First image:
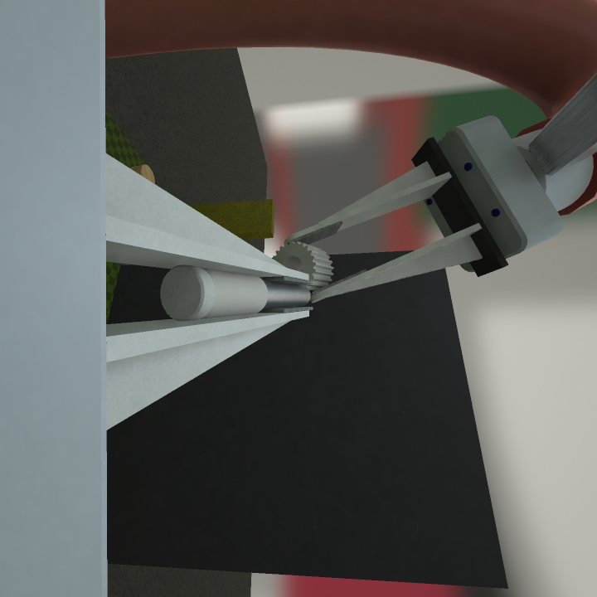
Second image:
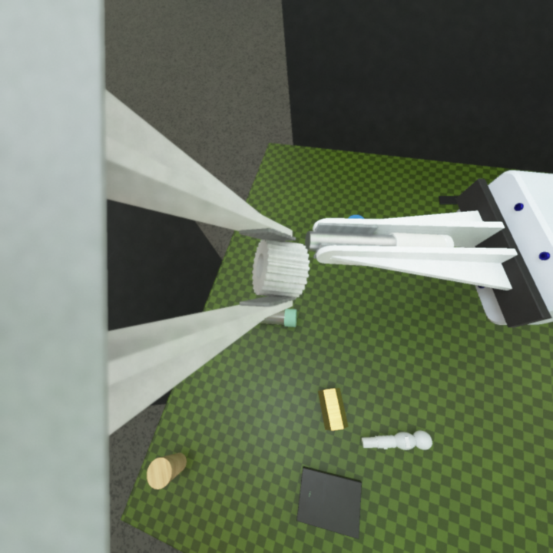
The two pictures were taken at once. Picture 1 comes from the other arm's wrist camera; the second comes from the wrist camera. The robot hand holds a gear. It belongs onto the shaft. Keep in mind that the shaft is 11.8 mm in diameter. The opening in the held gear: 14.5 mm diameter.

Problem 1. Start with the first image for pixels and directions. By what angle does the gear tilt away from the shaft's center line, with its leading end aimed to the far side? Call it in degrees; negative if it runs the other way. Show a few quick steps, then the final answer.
Leading end at (291, 268)
20 mm back along its center line: (309, 271)
If it were straight, that would be at (303, 271)
The difference has a component of 5.4 px to the near side
At about 1.47 px/mm, that's 5.4 / 1.47 = 3.7 mm
Its rear end leans asin(3.7 / 20) = 11° that way, so its leading end points to the far side
Answer: +11
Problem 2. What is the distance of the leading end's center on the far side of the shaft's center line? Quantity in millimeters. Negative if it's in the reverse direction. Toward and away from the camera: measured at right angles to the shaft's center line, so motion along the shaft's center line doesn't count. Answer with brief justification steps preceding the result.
The first image: leading end at (291, 268), shaft at (300, 295)
The second image: leading end at (297, 271), shaft at (307, 241)
Let g be the gap along the axis, d the offset away from the first image's camera, and s the offset downward in the first image
s ≈ -14.6 mm
In the first image it looks -5.4 mm out along the axis: 0.36 g - 0.93 d - 0.12 s = -5.4
In the second image it looks 5.1 mm out along the axis: 0.96 g + 0.21 d + 0.18 s = 5.1
Solving: g = 5.9 mm, d = 10.0 mm
Answer: +10.0
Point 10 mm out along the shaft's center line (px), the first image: (306, 295)
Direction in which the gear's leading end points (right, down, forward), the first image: [-0.55, -0.02, -0.84]
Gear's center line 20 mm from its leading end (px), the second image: (264, 266)
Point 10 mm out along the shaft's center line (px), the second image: (291, 240)
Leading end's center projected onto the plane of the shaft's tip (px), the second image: (307, 271)
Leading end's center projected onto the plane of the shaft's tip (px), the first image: (287, 267)
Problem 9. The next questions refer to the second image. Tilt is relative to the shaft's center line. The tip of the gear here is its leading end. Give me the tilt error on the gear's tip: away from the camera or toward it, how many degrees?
Away from the camera, 9°
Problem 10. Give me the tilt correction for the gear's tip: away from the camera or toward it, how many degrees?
Toward the camera, 9°
